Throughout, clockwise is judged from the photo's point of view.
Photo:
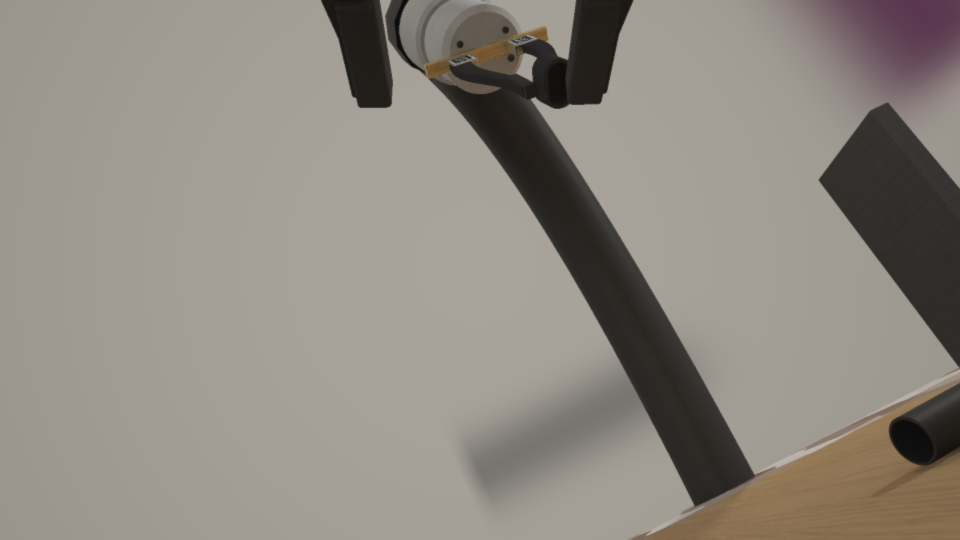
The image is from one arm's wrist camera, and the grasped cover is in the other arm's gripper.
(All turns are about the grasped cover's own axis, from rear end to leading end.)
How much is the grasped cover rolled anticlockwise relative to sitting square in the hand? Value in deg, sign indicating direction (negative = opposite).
-7
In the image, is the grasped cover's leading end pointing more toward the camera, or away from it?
toward
